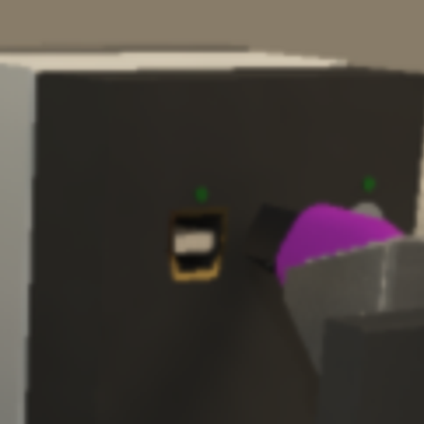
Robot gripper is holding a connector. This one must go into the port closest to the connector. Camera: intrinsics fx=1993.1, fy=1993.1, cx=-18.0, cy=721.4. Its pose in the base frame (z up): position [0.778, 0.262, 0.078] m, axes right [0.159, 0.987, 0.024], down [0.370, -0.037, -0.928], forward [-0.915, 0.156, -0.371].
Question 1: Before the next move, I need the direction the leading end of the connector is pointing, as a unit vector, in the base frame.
[-0.97, -0.26, 0.01]
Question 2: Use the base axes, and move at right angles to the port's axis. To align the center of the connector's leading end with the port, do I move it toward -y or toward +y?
-y
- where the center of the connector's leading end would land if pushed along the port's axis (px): x=256, y=237
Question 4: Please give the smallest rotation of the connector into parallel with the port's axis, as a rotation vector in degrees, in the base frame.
[0, 0, 8]
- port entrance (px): x=197, y=243
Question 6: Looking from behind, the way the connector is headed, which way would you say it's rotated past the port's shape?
Clockwise.
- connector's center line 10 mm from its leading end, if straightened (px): x=315, y=250
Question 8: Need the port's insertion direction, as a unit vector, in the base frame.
[-0.92, -0.40, 0.00]
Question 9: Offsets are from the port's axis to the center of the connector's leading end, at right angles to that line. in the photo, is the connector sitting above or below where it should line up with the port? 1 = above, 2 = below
1
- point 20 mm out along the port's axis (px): x=290, y=264
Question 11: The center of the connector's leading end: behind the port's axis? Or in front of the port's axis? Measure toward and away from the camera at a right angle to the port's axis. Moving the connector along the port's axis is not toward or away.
behind
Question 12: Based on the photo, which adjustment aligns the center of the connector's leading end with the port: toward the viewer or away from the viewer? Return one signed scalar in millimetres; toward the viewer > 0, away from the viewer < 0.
+10.5
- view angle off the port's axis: 39°
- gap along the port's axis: 2.6 mm
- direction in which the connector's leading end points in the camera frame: [-0.41, -0.35, 0.84]
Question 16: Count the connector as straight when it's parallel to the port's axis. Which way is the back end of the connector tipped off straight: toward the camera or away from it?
The back end is tipped toward the camera.
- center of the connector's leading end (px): x=268, y=240
